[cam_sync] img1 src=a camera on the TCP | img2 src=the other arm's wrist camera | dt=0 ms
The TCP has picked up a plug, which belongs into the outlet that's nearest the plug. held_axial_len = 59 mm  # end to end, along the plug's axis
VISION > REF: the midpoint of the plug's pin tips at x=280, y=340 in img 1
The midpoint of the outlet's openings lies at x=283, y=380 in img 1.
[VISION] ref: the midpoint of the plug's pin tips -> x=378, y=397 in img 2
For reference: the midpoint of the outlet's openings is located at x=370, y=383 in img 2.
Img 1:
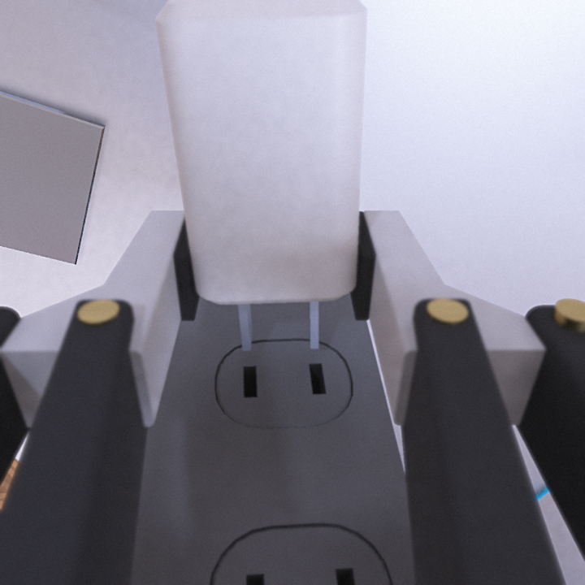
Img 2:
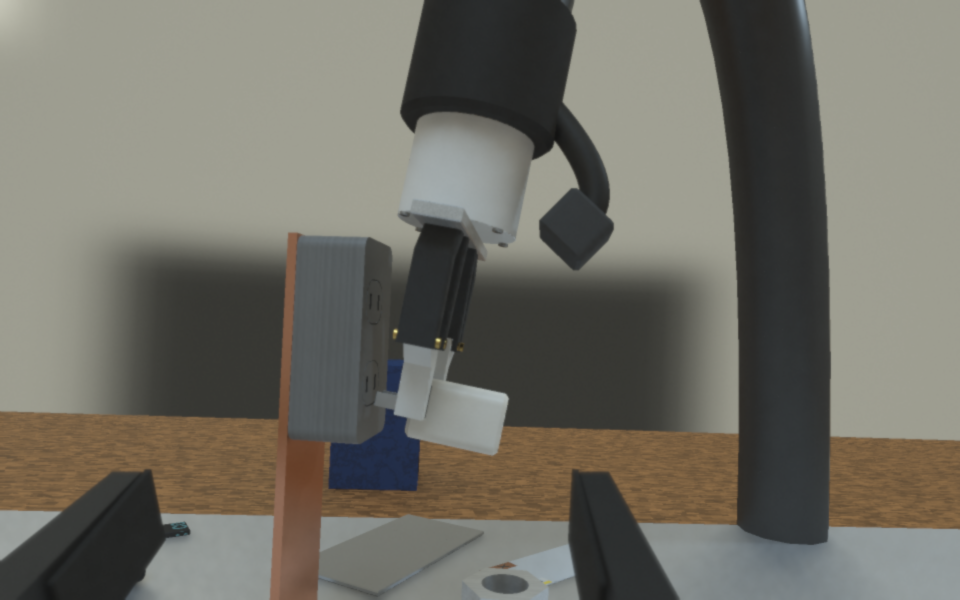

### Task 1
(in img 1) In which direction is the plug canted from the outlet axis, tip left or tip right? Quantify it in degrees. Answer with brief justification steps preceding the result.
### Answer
Tip at x=280, y=340
50 mm back along its center line: x=266, y=64
If it were straight, that would be at x=284, y=82
The difference has a component of 19.6 px left
At about 7.36 px/mm, that's 19.6 / 7.36 = 2.7 mm
Its tail end leans asin(2.7 / 50) = 3° that way, so its tip points right
Final answer: 3 degrees right
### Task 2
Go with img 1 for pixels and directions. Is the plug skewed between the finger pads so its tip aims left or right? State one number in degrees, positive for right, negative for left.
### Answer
2
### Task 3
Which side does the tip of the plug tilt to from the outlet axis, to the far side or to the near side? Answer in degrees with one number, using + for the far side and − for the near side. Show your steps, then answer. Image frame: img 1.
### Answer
If it were straight, the plug would be seen about 42° from end-on
It's seen about 51° from end-on
Its tail end leans 51 - 42 = 9° to the far side, so its tip points to the near side
Final answer: -9
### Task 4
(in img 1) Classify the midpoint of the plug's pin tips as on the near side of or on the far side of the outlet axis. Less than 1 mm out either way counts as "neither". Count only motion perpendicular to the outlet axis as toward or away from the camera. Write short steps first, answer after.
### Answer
Img 1: tip at x=280, y=340, outlet at x=283, y=380
Img 2: tip at x=378, y=397, outlet at x=370, y=383
Let g be the gap along the axis, d the offset away from img 1's camera, and s the offset to the right in img 1
s ≈ -0.7 mm
In img 1 it looks 7.5 mm out along the axis: 0.62 g + 0.79 d = 7.5
In img 2 it looks 4.0 mm out along the axis: 0.96 g + 0.01 d - 0.28 s = 4.0
Solving: g = 3.9 mm, d = 6.4 mm
Final answer: Far side
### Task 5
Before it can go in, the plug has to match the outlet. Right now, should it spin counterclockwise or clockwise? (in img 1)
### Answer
counterclockwise
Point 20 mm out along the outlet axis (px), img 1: x=285, y=303
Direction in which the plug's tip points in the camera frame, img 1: [0.04, 0.83, 0.55]
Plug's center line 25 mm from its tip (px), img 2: x=430, y=408
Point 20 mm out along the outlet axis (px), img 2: x=412, y=385
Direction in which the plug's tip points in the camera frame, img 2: [-0.98, -0.20, 0.08]
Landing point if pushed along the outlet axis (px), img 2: x=370, y=396
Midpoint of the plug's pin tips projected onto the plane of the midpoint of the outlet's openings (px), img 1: x=280, y=353
